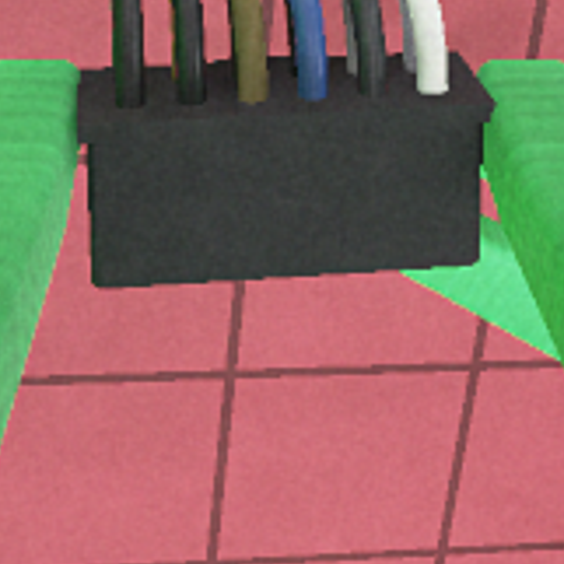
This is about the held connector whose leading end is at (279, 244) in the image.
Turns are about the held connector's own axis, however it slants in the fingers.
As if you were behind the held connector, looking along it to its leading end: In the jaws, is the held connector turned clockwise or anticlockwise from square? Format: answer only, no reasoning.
anticlockwise
